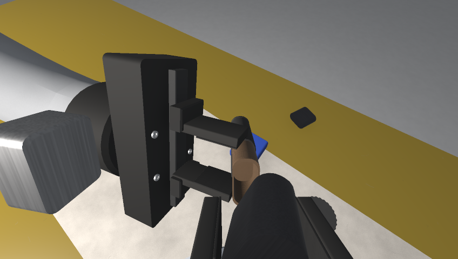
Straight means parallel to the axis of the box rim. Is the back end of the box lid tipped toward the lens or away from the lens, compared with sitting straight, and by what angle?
Toward the lens, 5°
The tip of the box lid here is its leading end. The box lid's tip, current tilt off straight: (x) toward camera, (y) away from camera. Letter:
y
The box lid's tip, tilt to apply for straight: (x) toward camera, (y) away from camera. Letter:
x
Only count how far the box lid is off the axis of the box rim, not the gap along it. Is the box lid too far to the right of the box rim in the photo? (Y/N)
Y
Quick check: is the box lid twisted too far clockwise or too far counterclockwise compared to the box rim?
clockwise
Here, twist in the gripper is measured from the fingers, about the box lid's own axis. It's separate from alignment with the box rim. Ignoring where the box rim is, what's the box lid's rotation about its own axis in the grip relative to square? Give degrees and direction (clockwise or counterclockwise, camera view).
27° clockwise
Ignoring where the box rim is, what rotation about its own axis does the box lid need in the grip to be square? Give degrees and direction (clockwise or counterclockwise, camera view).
27° counterclockwise
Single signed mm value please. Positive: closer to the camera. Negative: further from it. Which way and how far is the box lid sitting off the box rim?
1.1
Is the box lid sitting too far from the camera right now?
No
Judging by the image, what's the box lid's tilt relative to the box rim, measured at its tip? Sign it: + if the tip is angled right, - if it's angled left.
10°
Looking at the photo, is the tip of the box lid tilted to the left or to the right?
To the right.
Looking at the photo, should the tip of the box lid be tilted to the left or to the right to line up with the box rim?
To the left.
